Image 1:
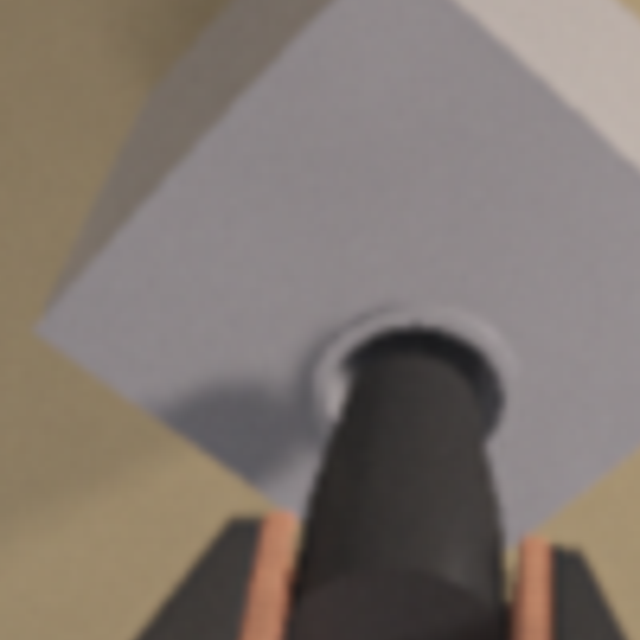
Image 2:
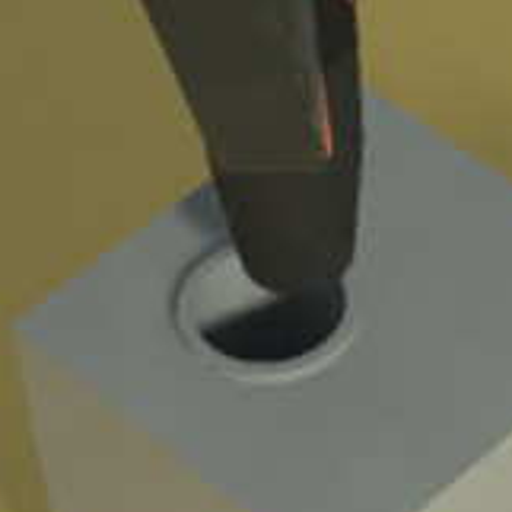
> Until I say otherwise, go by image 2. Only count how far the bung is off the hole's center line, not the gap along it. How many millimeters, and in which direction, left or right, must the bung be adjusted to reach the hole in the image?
4 mm, left
